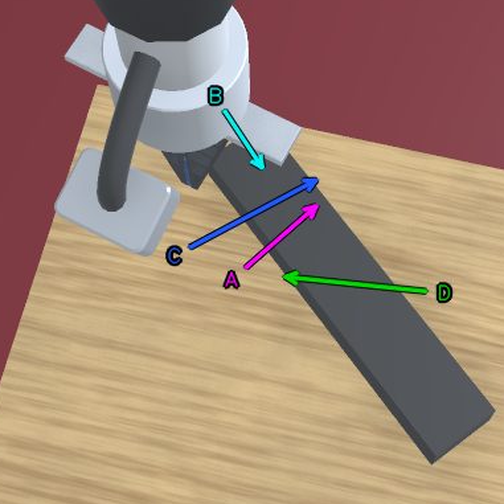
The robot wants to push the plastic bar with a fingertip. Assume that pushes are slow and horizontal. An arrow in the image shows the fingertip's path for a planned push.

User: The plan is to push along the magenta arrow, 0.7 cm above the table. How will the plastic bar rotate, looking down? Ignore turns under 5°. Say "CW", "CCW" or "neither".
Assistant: CW
